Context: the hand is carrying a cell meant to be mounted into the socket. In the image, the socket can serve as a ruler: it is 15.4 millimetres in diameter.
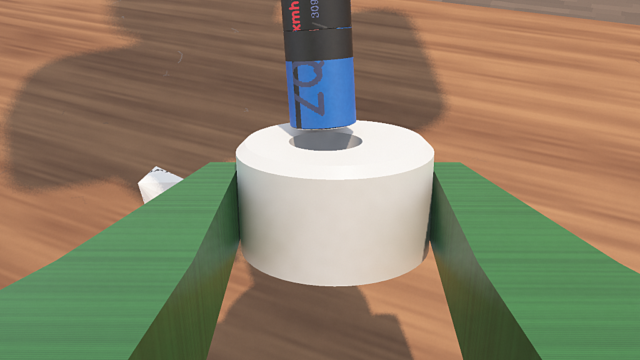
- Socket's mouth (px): (325, 140)
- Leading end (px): (323, 124)
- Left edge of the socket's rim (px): (288, 141)
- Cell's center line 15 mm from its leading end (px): (318, 54)
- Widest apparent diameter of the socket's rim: 74 px
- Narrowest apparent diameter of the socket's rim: 19 px
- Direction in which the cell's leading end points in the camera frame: [0.06, 0.97, 0.25]
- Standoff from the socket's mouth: 2 mm
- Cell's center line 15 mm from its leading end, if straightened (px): (322, 54)
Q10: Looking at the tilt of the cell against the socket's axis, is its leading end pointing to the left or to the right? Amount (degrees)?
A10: Right, 3°
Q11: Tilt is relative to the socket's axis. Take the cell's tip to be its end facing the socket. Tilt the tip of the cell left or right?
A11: Left
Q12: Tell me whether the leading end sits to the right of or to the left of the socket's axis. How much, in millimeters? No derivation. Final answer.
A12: 0 mm
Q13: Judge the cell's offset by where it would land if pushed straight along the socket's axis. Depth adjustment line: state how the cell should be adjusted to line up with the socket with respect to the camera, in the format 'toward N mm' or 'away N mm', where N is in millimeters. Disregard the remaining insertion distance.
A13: toward 6 mm
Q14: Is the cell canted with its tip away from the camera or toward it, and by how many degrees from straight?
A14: Tip toward the camera, 4°
